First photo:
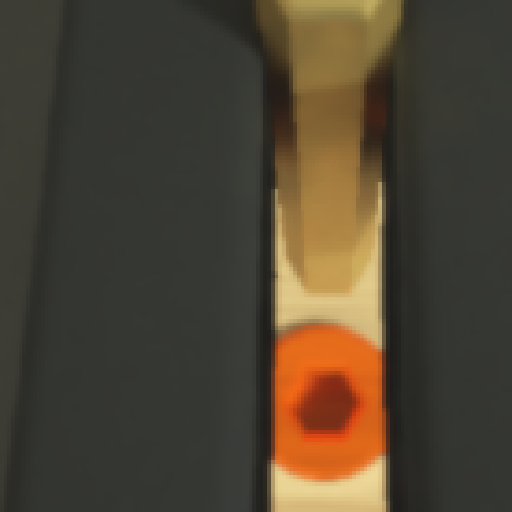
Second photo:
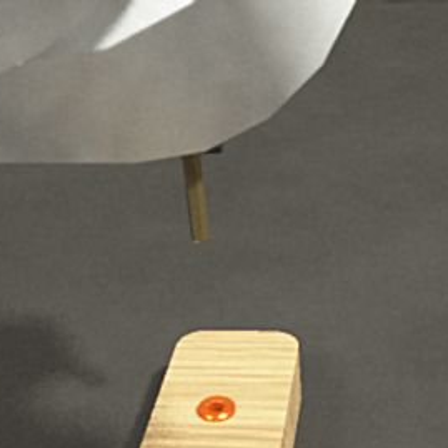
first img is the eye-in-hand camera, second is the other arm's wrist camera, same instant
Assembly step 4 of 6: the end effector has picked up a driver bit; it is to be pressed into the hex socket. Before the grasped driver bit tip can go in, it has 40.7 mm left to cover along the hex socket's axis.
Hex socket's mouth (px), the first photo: [324, 401]
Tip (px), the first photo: [328, 256]
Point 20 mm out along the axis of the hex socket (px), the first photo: [323, 365]
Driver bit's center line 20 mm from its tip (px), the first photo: [328, 176]
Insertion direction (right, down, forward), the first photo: [0.00, 0.30, 0.95]
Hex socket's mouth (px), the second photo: [216, 405]
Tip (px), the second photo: [200, 239]
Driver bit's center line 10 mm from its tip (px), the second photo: [195, 194]
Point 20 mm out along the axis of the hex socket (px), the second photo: [207, 331]
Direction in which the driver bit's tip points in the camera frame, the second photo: [0.04, 0.80, 0.59]
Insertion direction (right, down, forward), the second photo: [0.04, 0.80, 0.59]
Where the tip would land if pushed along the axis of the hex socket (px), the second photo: [218, 399]
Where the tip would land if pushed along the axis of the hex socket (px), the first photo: [328, 357]
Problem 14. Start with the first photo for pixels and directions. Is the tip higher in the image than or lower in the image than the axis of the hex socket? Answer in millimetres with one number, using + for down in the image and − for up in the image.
-2.5
